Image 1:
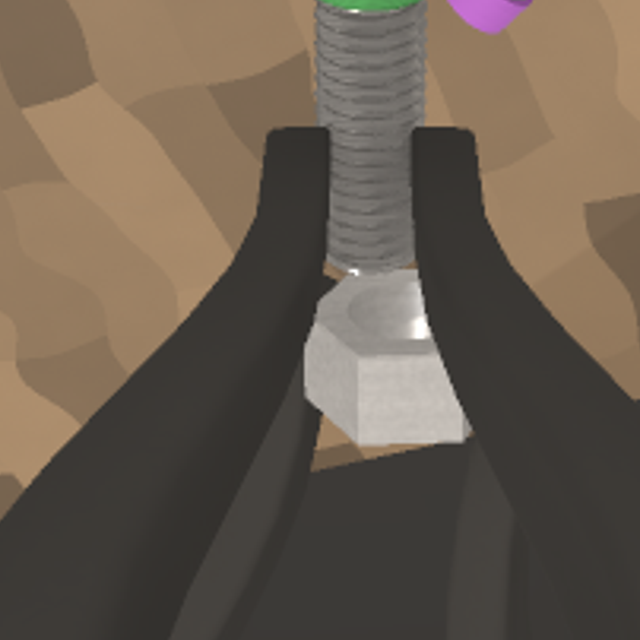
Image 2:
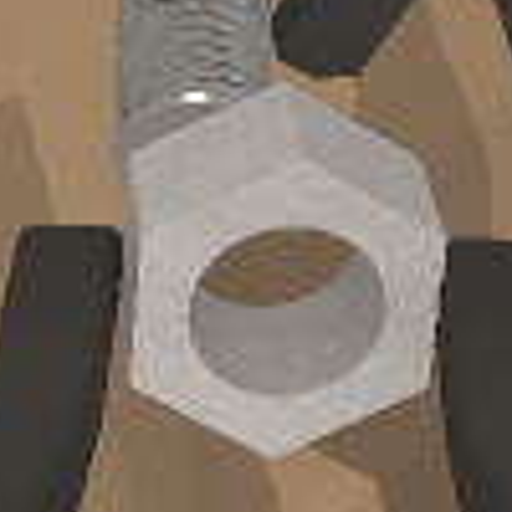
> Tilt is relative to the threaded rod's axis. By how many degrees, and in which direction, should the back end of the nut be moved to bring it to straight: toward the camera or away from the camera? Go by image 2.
7°, away from the camera
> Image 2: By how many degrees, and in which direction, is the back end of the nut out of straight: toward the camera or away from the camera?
7°, toward the camera
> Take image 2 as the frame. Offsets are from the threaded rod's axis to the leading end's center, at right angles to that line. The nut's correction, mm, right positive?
-4.5 mm
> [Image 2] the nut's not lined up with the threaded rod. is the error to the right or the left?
to the right
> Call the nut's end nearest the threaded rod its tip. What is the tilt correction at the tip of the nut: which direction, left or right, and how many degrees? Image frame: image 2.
Right, 5°
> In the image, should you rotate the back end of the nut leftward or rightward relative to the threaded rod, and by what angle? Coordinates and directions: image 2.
Leftward, 5°
